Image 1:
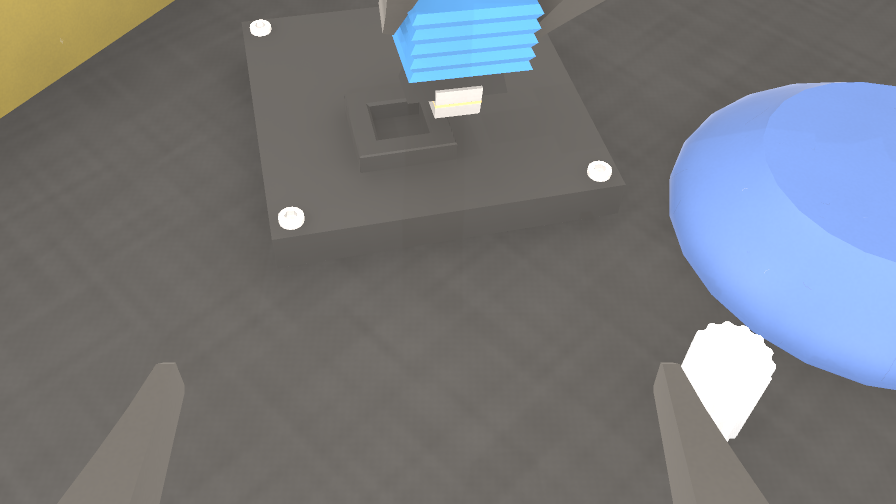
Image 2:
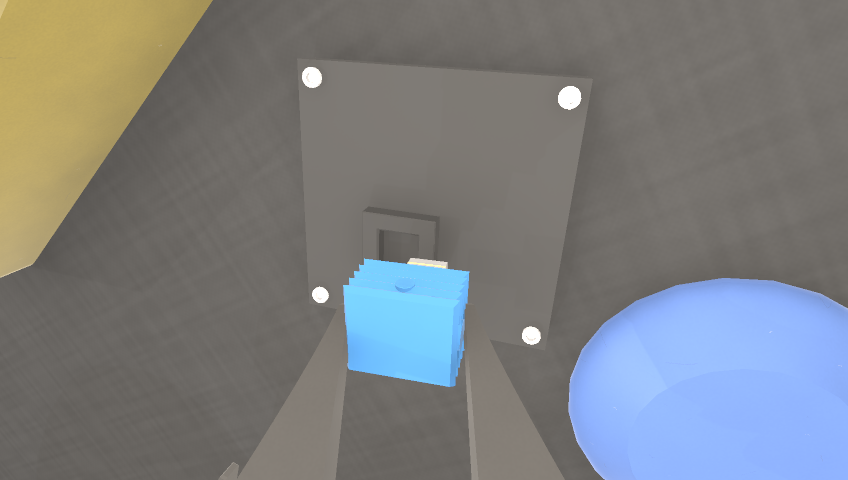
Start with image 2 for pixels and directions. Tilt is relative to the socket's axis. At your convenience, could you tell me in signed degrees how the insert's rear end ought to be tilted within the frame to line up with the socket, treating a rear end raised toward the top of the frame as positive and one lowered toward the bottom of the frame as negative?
+2°

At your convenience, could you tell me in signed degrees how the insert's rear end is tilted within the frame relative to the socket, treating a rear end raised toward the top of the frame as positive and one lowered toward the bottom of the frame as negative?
-2°

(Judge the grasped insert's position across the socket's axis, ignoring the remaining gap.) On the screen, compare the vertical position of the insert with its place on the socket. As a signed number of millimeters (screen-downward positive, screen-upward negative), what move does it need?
-4 mm

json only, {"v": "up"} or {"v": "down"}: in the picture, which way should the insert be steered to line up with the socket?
{"v": "up"}

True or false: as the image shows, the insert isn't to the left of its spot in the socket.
True

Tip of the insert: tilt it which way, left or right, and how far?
3° to the right

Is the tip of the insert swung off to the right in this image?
No.

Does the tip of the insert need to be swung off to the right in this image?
Yes.
